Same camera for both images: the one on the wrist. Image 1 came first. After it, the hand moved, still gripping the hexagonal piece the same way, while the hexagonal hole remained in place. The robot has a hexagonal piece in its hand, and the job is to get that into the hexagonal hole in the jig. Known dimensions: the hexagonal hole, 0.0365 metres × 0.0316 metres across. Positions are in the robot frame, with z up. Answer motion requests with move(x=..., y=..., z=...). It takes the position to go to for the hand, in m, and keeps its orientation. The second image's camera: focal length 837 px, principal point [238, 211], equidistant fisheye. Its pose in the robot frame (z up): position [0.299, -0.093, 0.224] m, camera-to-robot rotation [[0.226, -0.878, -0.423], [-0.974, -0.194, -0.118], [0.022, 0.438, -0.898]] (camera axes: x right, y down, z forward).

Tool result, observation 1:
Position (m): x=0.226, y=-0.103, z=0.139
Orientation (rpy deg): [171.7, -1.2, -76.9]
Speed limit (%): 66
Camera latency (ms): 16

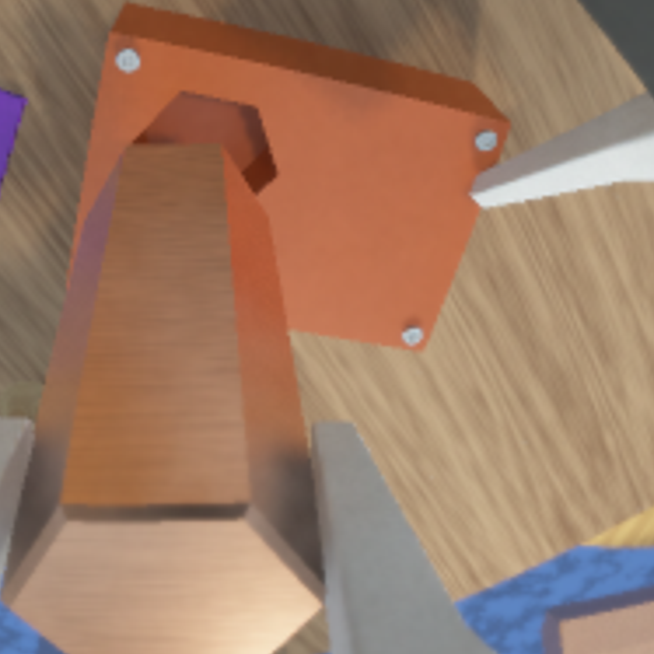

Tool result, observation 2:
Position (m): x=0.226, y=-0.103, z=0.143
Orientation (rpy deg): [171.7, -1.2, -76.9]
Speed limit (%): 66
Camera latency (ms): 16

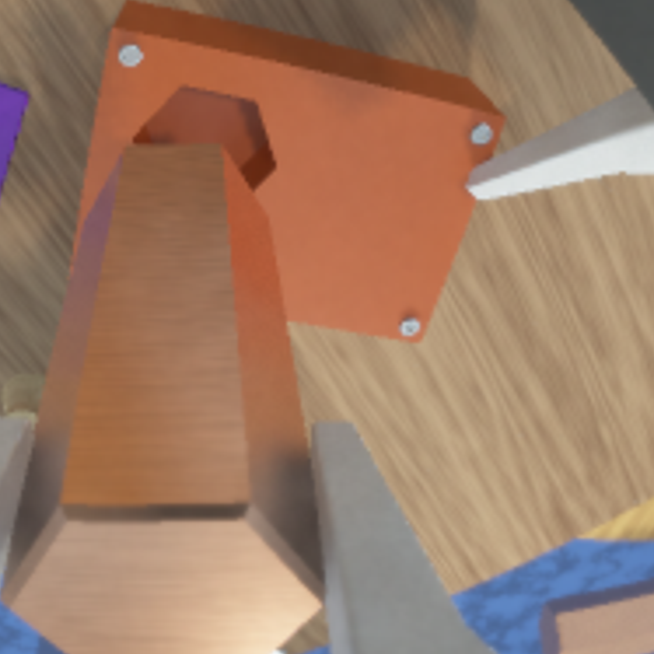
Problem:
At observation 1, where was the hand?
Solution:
x=0.226, y=-0.103, z=0.139
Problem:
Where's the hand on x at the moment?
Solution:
0.226 m
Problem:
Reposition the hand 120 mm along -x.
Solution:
move(x=0.106, y=-0.103, z=0.143)
